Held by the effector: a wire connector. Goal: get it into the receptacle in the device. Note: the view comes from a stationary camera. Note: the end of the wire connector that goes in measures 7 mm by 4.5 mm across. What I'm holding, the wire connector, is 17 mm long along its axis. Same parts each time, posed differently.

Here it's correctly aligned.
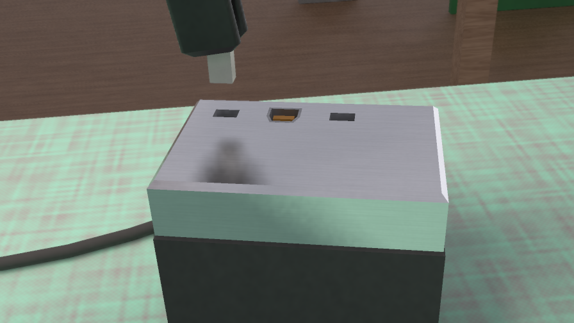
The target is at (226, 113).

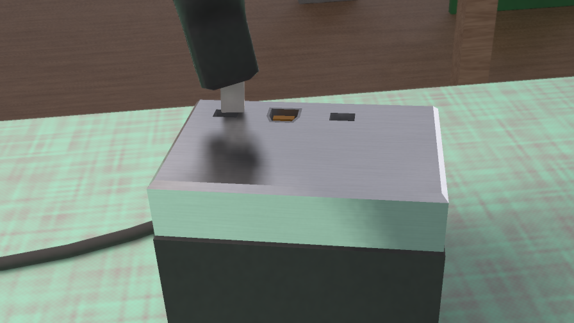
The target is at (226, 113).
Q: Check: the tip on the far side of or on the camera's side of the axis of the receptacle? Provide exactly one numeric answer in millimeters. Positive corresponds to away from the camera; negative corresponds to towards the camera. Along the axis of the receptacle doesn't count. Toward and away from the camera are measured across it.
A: -0.5

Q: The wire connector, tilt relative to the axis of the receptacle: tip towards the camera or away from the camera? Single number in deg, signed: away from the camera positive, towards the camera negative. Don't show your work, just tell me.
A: -7

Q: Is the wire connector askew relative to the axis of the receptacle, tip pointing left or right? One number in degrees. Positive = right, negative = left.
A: -4

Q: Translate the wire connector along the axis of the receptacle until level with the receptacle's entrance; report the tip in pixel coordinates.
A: (233, 113)

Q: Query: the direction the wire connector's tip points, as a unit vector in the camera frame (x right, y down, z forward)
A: [-0.01, 0.92, 0.40]

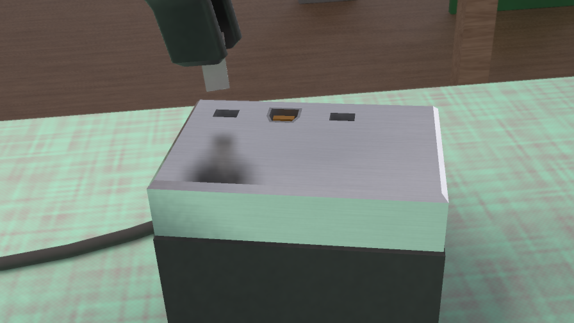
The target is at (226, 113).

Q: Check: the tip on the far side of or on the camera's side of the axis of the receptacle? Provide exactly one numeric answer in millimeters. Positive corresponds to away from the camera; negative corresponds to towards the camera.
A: 0.5

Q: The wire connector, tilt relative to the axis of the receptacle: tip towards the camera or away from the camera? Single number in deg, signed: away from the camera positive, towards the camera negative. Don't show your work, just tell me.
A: 5

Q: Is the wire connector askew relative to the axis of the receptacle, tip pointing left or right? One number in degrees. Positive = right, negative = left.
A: 3

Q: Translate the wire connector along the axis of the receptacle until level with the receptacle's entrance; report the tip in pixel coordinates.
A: (220, 113)

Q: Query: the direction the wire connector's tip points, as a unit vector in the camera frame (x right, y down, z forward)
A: [0.09, 0.80, 0.59]

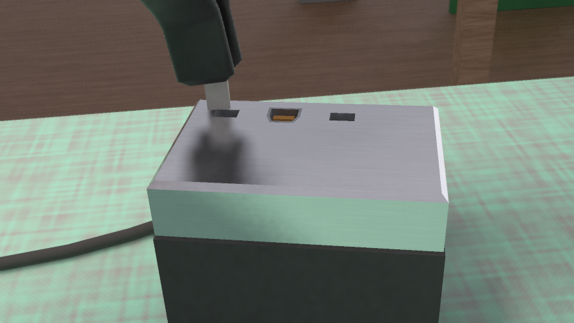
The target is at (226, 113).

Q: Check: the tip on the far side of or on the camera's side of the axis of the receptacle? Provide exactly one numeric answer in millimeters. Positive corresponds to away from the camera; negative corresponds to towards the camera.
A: 3.3

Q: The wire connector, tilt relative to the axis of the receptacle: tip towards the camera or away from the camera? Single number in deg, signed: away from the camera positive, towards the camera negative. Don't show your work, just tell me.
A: 2

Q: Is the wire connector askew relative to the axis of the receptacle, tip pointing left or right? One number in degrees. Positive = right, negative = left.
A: 1

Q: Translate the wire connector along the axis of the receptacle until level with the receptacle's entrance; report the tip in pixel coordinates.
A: (219, 109)

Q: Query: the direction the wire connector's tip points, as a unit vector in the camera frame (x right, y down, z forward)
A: [0.06, 0.83, 0.55]

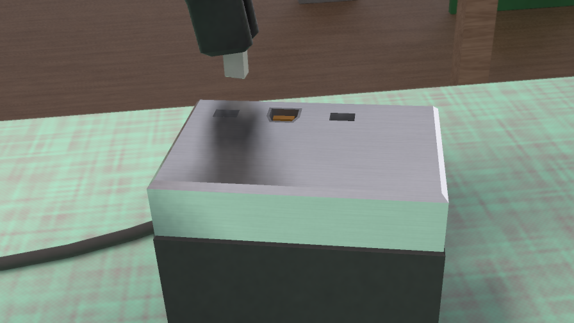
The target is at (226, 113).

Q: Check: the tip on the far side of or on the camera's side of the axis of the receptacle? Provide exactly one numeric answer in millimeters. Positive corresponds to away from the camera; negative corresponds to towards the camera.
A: 25.7

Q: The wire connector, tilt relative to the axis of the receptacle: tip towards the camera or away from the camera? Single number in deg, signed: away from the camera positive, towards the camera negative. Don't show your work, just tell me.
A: 7

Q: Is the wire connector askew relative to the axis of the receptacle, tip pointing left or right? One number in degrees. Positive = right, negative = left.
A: 0

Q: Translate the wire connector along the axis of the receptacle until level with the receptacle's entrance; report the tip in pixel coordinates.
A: (237, 78)

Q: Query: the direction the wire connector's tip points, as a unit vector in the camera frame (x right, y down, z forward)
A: [0.02, 0.79, 0.61]

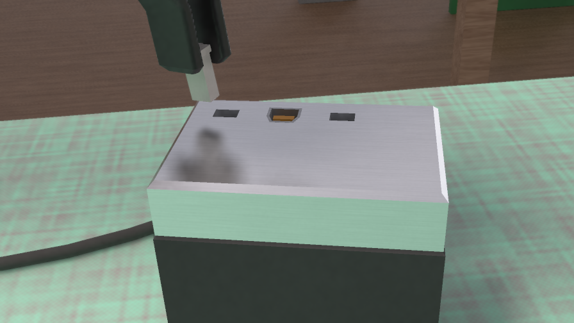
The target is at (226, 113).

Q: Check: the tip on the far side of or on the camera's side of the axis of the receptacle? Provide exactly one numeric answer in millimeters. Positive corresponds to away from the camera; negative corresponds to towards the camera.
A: -0.7

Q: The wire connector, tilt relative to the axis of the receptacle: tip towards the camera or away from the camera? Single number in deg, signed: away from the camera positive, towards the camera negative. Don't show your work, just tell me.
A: -1

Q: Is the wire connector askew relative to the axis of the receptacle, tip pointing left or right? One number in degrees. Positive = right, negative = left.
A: 7

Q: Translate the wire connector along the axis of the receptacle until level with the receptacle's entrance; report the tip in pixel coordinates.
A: (208, 116)

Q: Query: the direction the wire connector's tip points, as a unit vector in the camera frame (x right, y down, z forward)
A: [0.16, 0.85, 0.50]

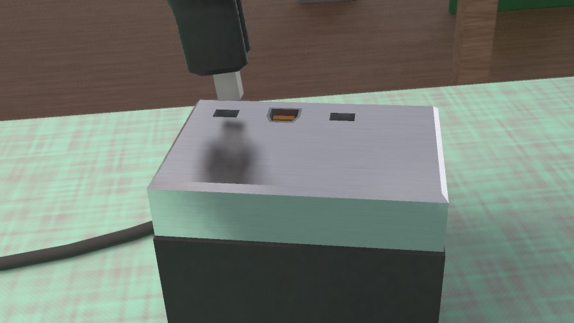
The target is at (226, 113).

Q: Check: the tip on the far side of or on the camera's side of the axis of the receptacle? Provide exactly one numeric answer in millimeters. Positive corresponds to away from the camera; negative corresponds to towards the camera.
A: 1.2

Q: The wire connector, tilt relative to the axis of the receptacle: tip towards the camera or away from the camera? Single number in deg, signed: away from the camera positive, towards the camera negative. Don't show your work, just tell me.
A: -2

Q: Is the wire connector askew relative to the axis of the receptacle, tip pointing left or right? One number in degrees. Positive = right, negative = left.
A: 6

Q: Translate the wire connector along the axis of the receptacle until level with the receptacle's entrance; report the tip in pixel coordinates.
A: (232, 111)

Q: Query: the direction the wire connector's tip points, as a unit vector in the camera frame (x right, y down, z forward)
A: [0.14, 0.86, 0.49]

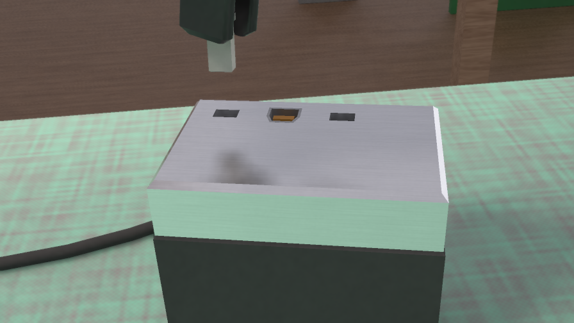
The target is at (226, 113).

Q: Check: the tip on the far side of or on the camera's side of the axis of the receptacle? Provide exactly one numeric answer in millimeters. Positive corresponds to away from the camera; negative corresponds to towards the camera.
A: -1.4

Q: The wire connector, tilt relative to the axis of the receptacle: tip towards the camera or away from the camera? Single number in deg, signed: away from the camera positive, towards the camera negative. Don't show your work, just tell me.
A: -8

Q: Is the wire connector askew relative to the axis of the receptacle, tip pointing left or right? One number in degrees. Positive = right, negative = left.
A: -2

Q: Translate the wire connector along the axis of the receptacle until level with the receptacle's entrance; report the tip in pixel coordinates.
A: (226, 115)

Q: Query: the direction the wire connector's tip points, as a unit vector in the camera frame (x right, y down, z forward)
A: [0.02, 0.92, 0.39]
